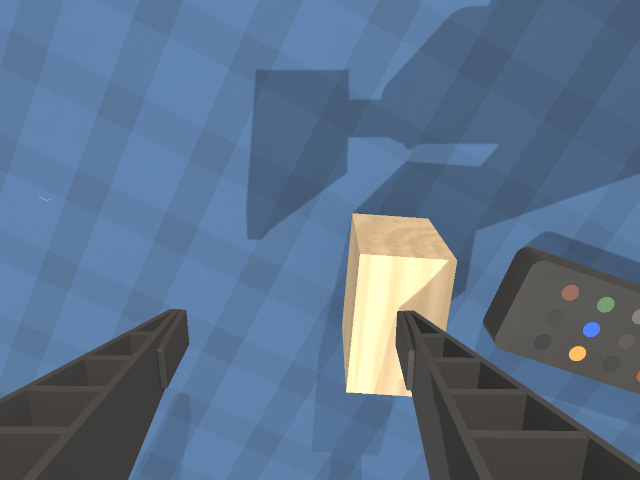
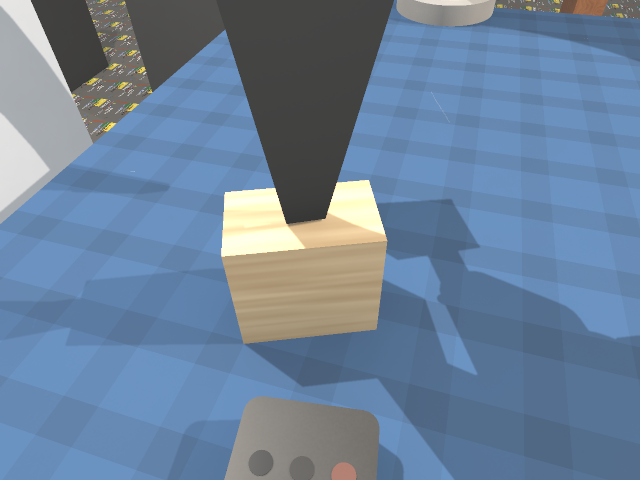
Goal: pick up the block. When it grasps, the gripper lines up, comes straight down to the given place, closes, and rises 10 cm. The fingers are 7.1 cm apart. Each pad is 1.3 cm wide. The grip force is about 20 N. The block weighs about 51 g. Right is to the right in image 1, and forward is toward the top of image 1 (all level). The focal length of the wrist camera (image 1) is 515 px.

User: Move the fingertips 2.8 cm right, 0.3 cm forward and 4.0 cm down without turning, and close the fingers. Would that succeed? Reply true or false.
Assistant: true

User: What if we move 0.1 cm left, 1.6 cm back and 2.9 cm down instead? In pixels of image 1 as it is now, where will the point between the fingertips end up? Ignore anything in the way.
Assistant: (295, 329)

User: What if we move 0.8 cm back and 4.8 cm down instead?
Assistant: (299, 291)

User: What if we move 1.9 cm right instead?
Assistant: (347, 327)

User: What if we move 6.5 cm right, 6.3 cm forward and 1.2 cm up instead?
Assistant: (517, 147)

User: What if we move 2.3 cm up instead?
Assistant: (287, 364)
